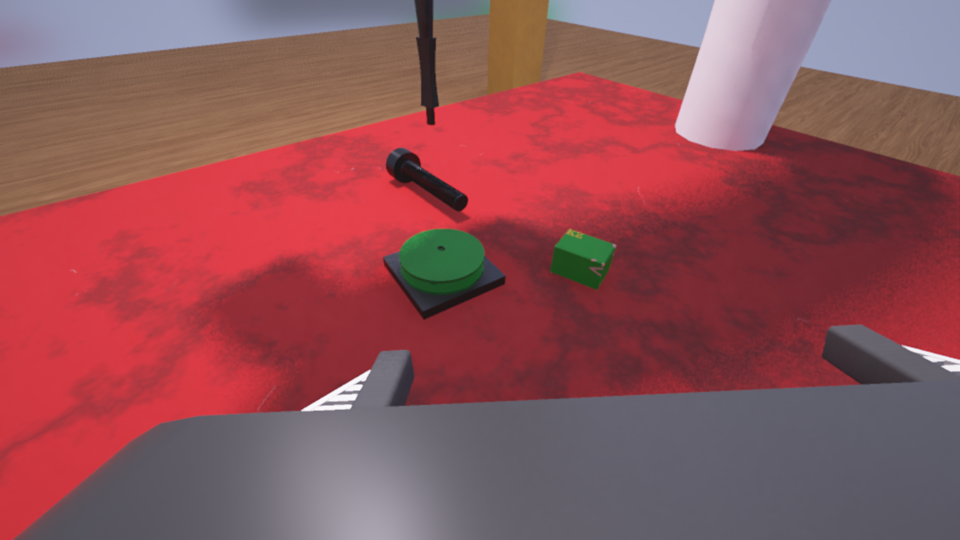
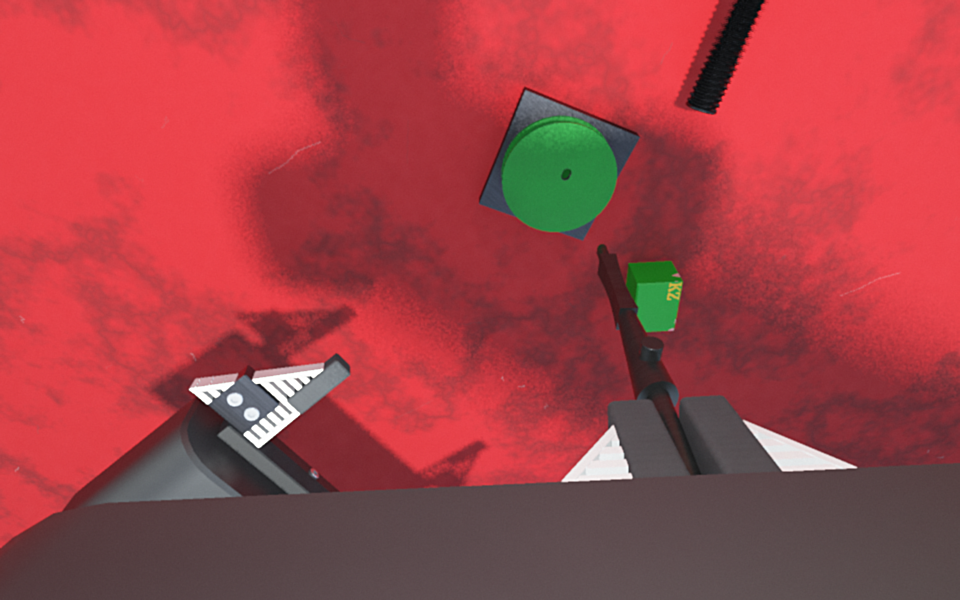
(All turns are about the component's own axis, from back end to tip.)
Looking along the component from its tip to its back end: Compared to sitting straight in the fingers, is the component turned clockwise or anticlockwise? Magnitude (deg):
anticlockwise, 5 degrees
